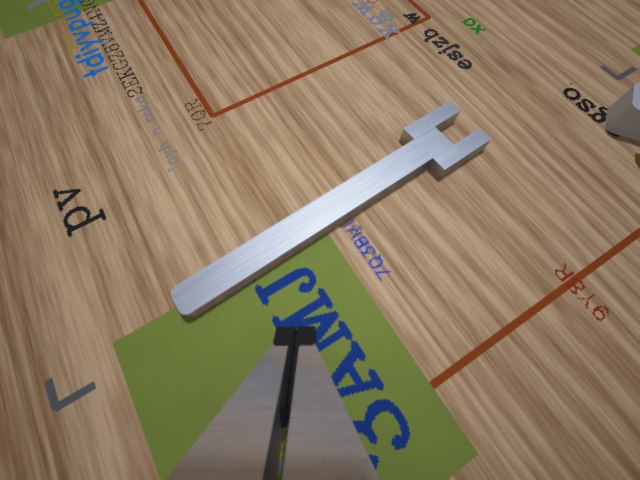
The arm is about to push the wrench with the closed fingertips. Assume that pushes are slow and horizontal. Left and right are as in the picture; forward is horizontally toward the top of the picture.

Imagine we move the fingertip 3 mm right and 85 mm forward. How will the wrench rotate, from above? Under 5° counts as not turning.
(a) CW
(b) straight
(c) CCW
a

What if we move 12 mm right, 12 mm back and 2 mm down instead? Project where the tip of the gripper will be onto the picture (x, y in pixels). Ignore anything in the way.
[326, 367]

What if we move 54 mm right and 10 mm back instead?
[438, 364]

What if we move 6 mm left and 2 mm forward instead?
[281, 330]

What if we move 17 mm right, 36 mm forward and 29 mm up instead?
[341, 219]

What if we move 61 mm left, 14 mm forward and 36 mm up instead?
[88, 276]

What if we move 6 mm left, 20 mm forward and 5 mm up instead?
[282, 282]
